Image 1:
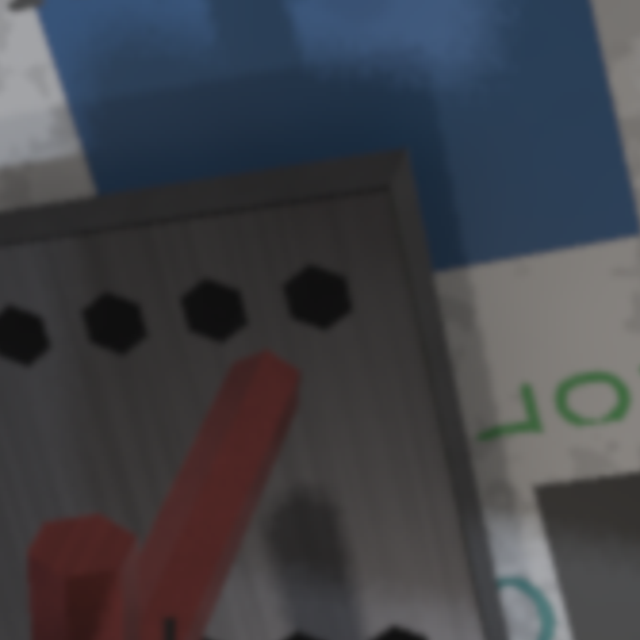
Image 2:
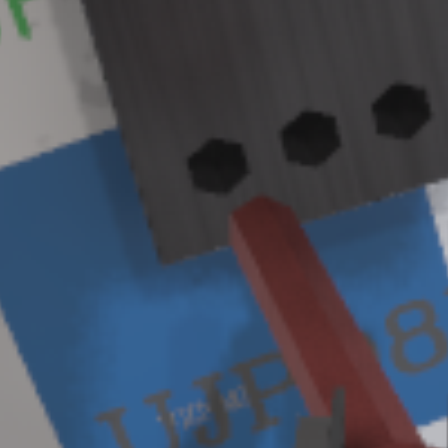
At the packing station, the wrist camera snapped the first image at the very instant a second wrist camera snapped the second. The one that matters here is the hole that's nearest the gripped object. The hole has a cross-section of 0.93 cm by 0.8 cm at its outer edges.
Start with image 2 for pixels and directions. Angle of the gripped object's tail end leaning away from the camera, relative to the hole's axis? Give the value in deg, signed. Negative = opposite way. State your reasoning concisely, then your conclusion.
If it were straight, the gripped object would be seen about 29° from end-on
It's seen about 27° from end-on
Its tail end leans 29 - 27 = 2° towards the camera, so its leading end points away from the camera
Answer: -2
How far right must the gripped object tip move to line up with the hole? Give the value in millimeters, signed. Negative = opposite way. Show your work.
Leading end at (260, 224), hole at (218, 166)
Gap along the axis ≈ 20.5 mm
Pushed straight in, it lands at (232, 157)
Its miss has a component of 16.0 px right
Scale that way ≈ 7.31 px/mm
Offset = 16.0 / 7.31 = 2.2 mm
Answer: -2.2
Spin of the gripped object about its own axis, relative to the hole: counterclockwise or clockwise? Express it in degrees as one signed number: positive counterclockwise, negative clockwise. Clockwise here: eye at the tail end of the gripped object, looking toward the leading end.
-14
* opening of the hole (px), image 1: (317, 297)
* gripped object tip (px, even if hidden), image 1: (267, 381)
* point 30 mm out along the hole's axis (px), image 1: (266, 412)
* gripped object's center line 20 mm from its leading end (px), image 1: (224, 476)
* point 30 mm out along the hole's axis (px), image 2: (259, 269)
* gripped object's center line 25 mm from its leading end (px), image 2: (305, 311)
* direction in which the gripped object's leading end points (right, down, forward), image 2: [-0.28, -0.37, 0.89]
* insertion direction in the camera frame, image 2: [-0.26, -0.42, 0.87]
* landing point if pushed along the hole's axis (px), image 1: (302, 305)
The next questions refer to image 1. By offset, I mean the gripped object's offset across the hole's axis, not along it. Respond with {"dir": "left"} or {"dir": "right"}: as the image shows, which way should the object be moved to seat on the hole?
{"dir": "right"}
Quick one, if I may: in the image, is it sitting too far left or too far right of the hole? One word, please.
left
